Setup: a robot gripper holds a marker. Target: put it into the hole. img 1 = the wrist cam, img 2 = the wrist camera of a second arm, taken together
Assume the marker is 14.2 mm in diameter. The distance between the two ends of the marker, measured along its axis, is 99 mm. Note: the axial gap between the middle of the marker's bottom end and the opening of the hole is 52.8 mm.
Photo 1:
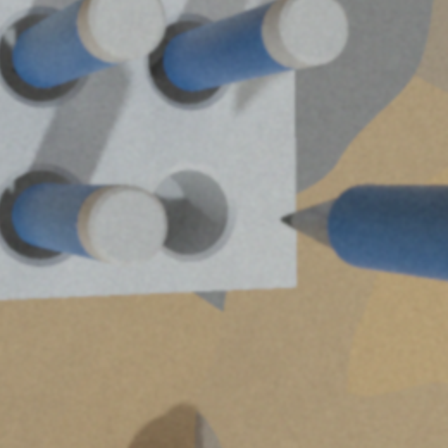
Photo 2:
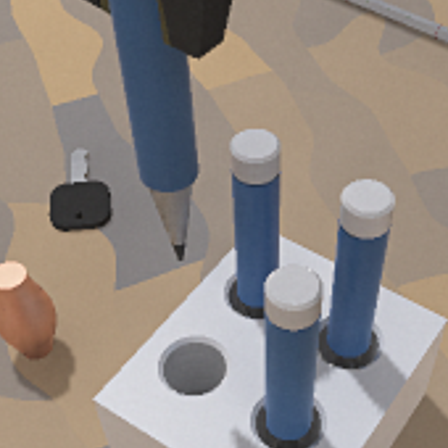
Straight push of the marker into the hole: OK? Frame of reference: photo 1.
Yes. It's lined up and straight, so slide it straight in.
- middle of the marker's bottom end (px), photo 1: [283, 219]
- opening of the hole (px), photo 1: [191, 212]
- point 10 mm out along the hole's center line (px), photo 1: [206, 213]
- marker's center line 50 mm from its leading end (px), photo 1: [420, 230]
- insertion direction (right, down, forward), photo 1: [-0.35, 0.05, 0.94]
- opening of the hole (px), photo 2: [194, 365]
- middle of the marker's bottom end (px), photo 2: [180, 259]
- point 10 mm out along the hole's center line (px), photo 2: [192, 348]
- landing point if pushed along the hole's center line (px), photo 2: [195, 365]
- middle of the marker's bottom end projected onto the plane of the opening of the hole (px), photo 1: [190, 212]
